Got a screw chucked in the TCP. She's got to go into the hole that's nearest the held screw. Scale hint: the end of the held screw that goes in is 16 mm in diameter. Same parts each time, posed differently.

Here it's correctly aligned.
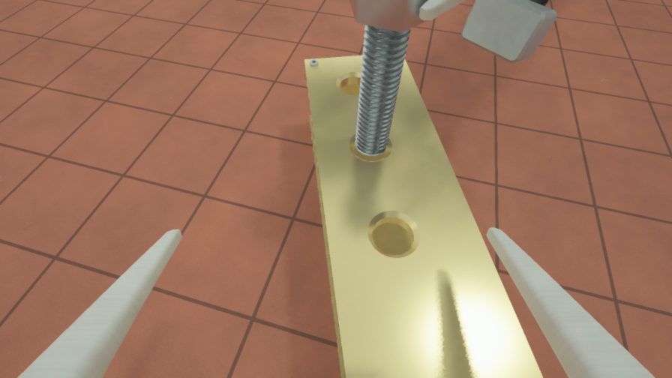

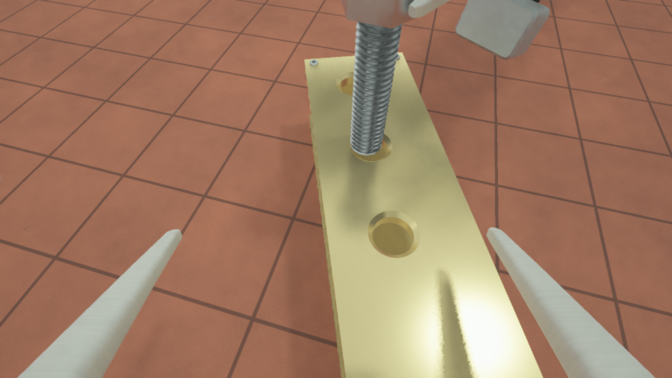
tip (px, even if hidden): [365, 144]
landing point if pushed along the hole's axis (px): [365, 144]
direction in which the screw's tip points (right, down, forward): [0.00, 0.58, 0.82]

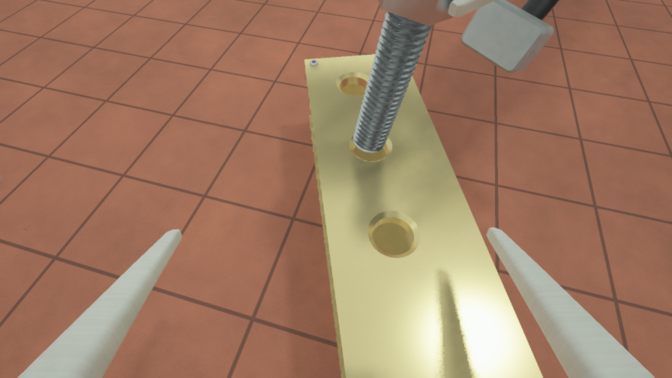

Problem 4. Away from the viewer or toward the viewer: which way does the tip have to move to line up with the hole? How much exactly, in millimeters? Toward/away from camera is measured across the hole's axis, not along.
away, 2 mm
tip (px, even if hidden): [368, 141]
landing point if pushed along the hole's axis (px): [367, 147]
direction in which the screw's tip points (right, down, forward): [-0.13, 0.54, 0.83]

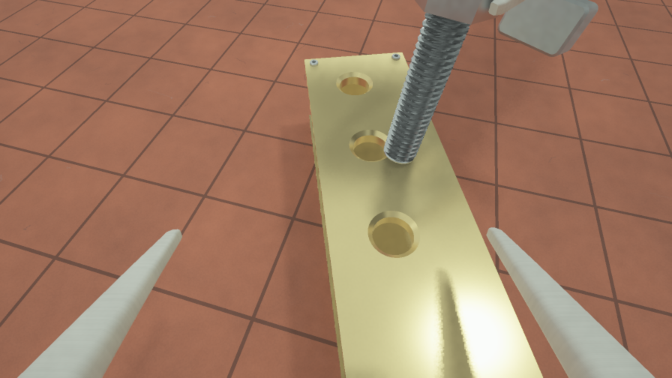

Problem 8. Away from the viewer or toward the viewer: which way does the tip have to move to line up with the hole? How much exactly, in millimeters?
away, 3 mm
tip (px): [399, 153]
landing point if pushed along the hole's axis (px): [398, 154]
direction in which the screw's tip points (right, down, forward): [-0.12, 0.65, 0.75]

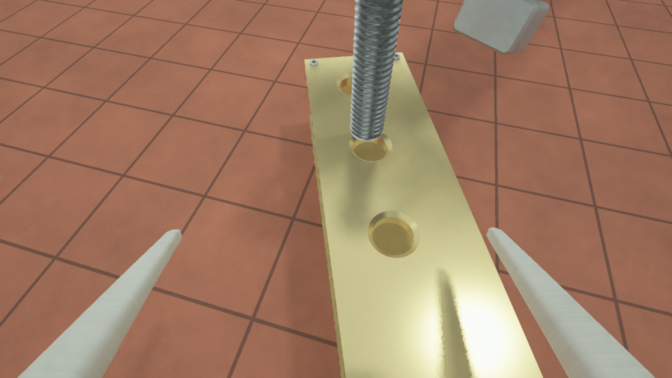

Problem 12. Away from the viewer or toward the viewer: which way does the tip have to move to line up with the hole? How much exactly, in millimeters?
toward, 1 mm
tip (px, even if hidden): [366, 130]
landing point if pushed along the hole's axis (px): [364, 142]
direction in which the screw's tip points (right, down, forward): [0.01, 0.57, 0.82]

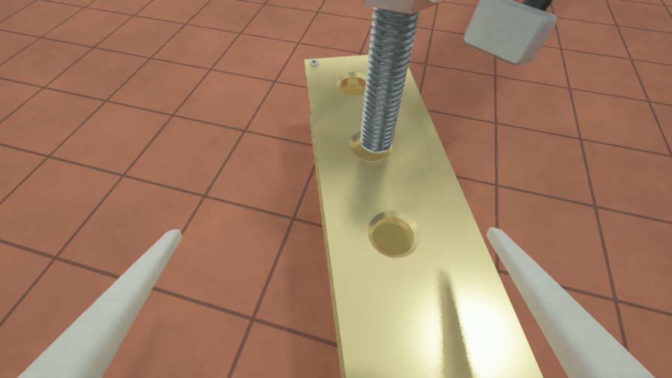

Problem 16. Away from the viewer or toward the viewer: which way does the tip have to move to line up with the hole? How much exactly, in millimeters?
0 mm
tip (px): [375, 142]
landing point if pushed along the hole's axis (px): [375, 146]
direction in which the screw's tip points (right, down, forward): [-0.01, 0.62, 0.78]

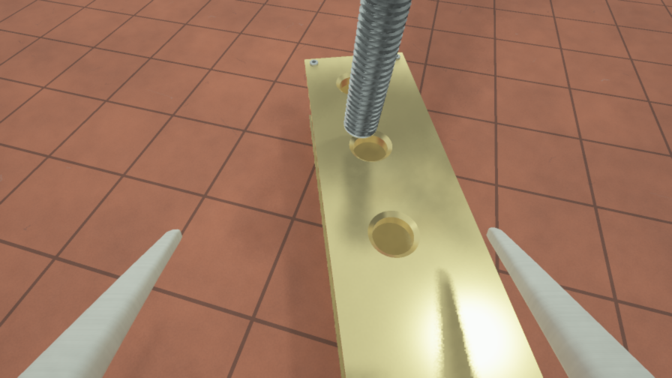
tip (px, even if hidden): [360, 126]
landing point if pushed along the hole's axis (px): [358, 144]
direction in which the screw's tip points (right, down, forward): [-0.07, 0.51, 0.86]

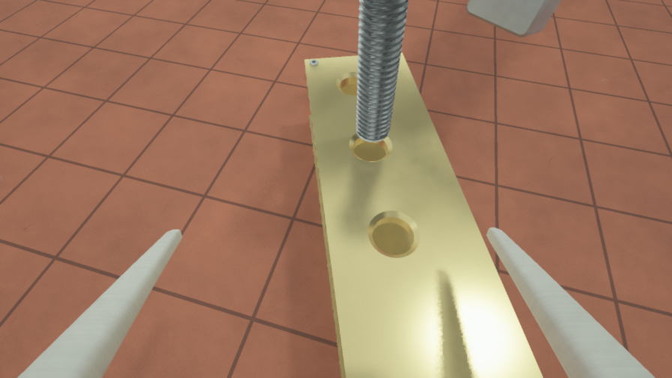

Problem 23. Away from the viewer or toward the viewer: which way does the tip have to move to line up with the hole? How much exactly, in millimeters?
0 mm
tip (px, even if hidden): [372, 130]
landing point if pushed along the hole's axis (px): [370, 145]
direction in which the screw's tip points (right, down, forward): [0.03, 0.56, 0.83]
